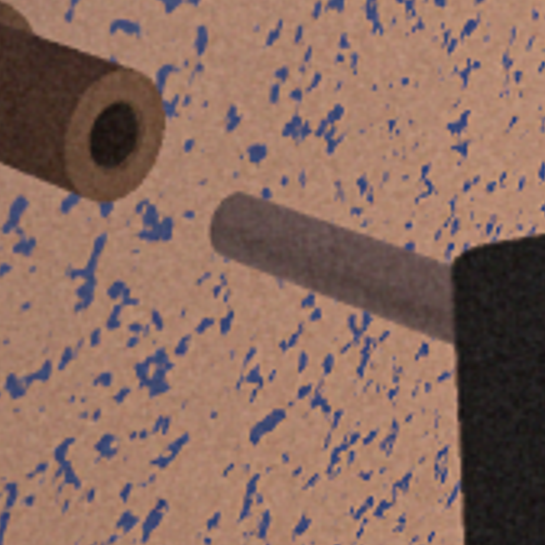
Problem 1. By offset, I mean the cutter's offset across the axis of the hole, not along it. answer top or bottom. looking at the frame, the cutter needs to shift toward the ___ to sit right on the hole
top
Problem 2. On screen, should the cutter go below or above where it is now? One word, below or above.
above
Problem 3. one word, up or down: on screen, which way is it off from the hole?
down
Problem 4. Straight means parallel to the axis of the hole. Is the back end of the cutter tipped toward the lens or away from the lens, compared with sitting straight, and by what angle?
Toward the lens, 3.4°
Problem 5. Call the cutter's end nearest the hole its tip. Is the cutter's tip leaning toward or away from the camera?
It's leaning away from the camera.
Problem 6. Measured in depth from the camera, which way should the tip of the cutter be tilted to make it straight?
Toward the camera
